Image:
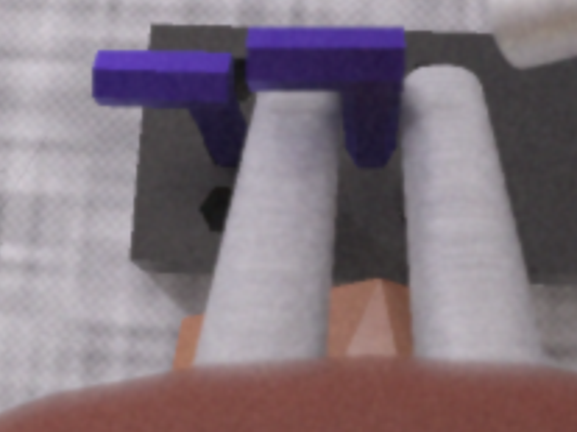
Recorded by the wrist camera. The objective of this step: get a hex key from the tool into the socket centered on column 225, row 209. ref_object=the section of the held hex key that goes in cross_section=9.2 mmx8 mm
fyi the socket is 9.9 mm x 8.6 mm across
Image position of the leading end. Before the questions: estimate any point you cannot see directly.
(370, 148)
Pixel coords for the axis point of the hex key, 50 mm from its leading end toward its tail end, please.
(370, 54)
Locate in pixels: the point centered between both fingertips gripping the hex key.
(370, 95)
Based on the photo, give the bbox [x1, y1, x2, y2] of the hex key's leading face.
[349, 129, 391, 166]
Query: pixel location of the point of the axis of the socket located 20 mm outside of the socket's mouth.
(210, 184)
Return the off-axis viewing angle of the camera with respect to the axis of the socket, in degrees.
14°
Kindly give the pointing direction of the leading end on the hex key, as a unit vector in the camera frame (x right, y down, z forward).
[0.00, 0.31, 0.95]
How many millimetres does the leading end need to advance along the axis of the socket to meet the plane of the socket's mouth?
Hard to tell when looking along the axis: about 0 to 18 mm. A side view would help.
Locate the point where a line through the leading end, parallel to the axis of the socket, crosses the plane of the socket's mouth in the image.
(370, 160)
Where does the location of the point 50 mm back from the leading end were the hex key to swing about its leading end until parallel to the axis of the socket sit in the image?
(370, 53)
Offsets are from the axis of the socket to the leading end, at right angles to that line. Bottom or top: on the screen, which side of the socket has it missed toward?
top
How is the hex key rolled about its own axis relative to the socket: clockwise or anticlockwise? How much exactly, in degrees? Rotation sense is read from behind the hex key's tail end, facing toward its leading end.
Anticlockwise, 2°
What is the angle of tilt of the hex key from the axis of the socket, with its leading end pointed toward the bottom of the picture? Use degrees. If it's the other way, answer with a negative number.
0
